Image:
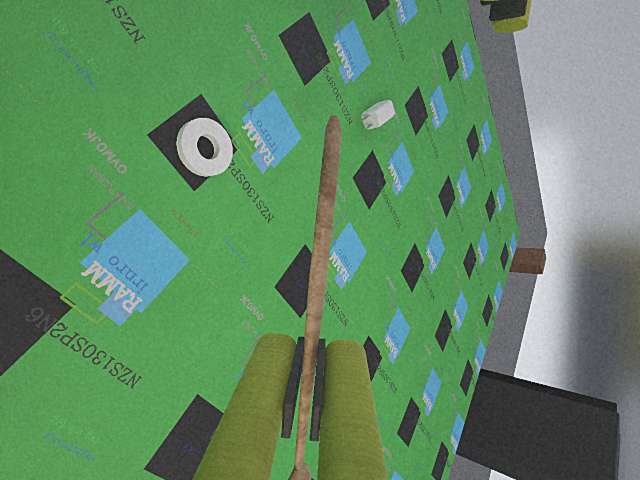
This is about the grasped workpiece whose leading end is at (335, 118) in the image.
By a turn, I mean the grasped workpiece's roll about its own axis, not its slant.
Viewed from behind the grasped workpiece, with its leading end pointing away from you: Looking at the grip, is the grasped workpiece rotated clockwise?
no
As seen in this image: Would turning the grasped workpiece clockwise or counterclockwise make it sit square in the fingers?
clockwise
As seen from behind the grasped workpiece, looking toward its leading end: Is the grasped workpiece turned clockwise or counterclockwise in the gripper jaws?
counterclockwise
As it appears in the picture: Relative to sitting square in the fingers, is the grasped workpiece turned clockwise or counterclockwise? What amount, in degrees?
19 degrees counterclockwise
